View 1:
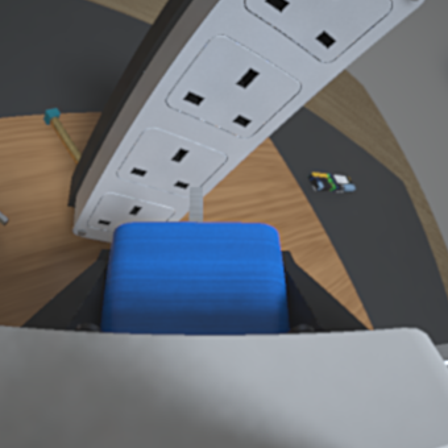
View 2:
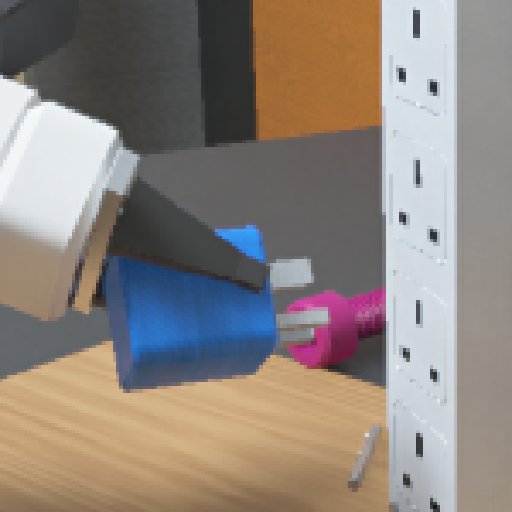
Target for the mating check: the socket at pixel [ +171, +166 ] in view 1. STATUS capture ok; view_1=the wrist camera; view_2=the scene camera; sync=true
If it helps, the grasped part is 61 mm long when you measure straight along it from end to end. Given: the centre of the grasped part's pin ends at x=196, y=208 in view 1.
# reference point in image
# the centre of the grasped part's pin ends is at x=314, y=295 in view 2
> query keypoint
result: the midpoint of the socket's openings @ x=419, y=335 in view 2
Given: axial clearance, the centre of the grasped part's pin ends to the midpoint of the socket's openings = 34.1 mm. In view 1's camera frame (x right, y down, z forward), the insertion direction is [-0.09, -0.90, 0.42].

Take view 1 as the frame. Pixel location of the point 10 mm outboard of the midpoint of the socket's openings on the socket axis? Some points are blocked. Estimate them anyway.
x=172, y=184
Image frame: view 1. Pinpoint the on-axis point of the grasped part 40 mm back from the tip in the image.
x=195, y=323
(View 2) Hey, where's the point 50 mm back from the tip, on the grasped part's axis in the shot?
x=153, y=315
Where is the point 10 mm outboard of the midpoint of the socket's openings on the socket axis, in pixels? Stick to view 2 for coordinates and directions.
x=390, y=340
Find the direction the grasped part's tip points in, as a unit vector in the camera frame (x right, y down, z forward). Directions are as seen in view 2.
[0.97, -0.12, 0.21]
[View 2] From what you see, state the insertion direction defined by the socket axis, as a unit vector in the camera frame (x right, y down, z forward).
[0.94, -0.15, 0.31]
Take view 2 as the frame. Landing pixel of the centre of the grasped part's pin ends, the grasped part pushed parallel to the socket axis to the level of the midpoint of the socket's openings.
x=415, y=280
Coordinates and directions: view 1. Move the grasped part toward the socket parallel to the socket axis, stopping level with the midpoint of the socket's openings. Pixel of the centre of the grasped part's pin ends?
x=188, y=138
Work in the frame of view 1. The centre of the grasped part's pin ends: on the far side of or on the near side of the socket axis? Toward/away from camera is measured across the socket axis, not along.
near side
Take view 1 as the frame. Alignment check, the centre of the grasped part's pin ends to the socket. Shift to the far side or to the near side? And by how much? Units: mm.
far side, 16 mm
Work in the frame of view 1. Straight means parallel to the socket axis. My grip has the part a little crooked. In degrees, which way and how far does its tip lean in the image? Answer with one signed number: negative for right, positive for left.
-5°
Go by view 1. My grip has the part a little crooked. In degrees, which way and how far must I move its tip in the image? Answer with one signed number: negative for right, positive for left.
5°
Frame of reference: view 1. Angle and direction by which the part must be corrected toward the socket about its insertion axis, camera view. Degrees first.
32° clockwise
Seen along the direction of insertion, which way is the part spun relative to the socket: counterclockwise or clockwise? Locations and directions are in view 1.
It's spun counterclockwise.
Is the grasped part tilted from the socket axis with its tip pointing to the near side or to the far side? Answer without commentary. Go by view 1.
far side
